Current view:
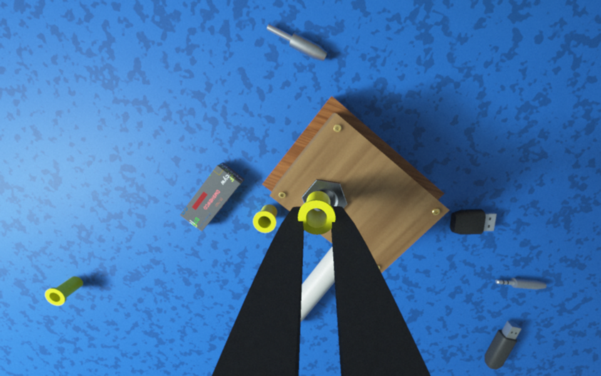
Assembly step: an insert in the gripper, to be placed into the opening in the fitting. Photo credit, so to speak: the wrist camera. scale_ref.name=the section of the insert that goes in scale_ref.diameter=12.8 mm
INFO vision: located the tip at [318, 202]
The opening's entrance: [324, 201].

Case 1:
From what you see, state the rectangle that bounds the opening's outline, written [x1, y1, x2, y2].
[313, 190, 336, 211]
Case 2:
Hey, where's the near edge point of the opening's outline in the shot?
[323, 190]
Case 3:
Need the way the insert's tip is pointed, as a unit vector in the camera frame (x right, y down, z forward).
[0.11, -0.29, 0.95]
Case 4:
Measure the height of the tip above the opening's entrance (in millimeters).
10.1 mm
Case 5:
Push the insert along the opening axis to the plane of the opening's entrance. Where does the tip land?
[318, 196]
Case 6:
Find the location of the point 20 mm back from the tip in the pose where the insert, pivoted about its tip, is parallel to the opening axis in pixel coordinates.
[318, 216]
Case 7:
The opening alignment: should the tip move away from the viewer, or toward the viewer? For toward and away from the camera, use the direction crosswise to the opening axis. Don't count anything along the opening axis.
away
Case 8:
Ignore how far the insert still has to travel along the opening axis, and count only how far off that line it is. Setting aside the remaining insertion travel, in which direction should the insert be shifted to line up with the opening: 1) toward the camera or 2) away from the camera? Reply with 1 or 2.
2
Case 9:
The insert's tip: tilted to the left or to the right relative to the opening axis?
right
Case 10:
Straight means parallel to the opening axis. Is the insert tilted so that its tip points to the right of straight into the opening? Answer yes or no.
yes
